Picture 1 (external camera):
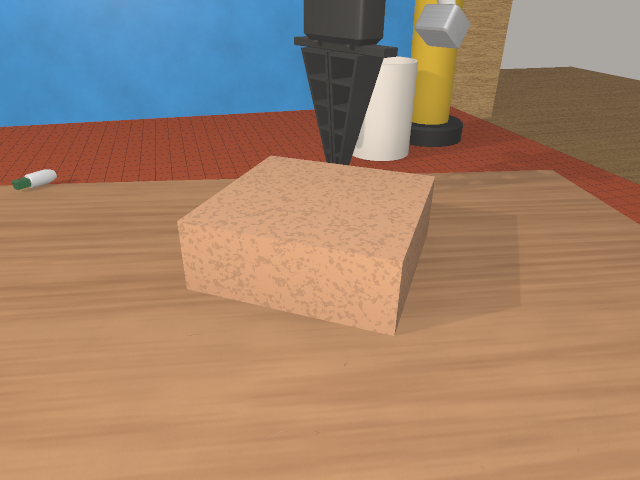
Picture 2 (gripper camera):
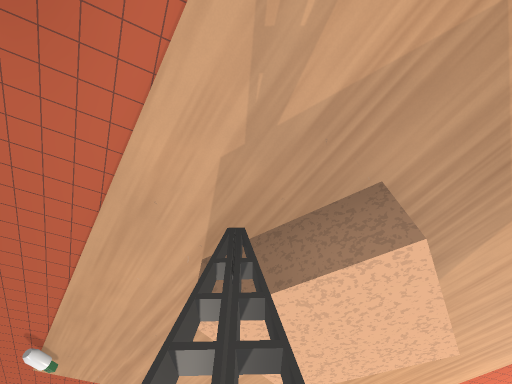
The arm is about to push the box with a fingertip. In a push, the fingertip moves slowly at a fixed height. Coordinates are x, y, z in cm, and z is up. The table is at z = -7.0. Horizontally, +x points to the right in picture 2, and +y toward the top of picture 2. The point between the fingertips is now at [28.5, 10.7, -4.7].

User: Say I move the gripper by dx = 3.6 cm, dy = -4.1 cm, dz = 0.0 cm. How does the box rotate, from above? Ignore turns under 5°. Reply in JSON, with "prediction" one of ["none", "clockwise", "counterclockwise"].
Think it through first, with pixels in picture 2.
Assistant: The push goes from [236, 232] to [296, 279].
In picture 2, it goes mostly right.
The center of mass is at [327, 305].
The push's line passes through the center of mass.
Pushing right, through the center of mass, slides it with almost no turn.
Answer: {"prediction": "none"}
